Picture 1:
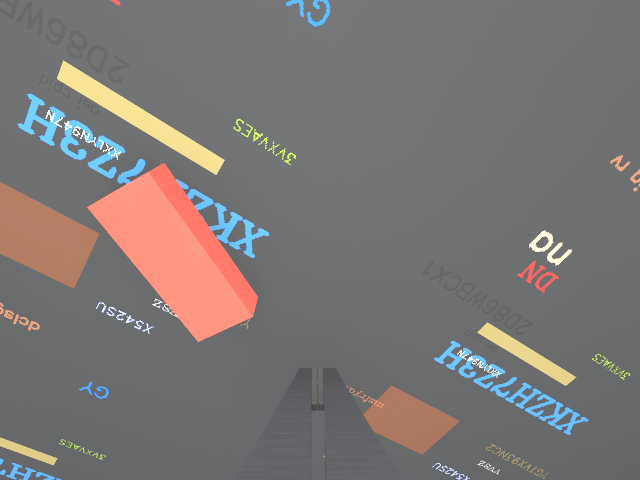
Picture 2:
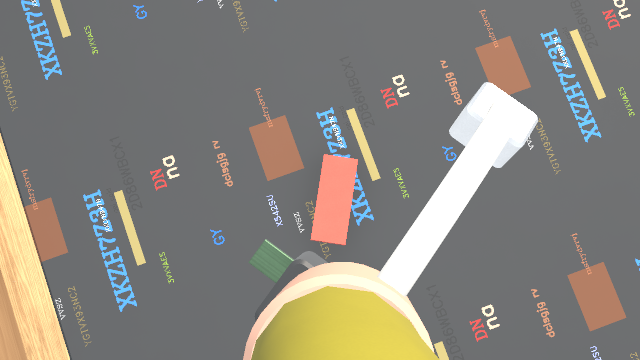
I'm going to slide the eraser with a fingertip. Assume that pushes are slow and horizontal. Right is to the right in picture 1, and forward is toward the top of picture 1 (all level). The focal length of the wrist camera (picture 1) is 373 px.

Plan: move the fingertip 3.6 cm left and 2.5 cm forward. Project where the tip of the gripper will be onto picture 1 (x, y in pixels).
(212, 316)

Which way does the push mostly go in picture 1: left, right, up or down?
left

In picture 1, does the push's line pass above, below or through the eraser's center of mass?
Below it

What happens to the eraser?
It slides, and turns clockwise by about 10° (seen from above).
